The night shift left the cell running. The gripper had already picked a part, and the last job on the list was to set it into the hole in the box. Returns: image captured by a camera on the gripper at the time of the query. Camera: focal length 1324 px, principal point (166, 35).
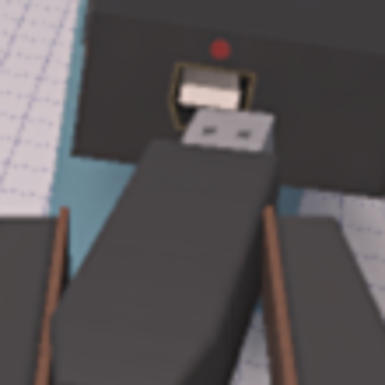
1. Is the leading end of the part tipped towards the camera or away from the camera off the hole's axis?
away

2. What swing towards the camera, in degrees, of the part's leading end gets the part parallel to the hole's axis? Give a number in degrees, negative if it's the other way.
5

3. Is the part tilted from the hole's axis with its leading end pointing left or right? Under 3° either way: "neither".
right

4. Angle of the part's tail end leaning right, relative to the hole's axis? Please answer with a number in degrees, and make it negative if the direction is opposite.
-13

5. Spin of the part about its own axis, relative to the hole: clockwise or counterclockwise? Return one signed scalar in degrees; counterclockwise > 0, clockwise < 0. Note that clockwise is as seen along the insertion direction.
9

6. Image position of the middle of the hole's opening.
(209, 100)

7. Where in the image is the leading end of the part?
(236, 141)

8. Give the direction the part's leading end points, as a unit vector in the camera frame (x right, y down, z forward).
[0.23, -0.35, 0.91]

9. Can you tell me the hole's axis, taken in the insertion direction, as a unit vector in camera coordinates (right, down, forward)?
[0.00, -0.42, 0.91]

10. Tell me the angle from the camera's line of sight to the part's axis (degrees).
28

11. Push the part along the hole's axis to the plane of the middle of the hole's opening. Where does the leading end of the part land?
(232, 102)
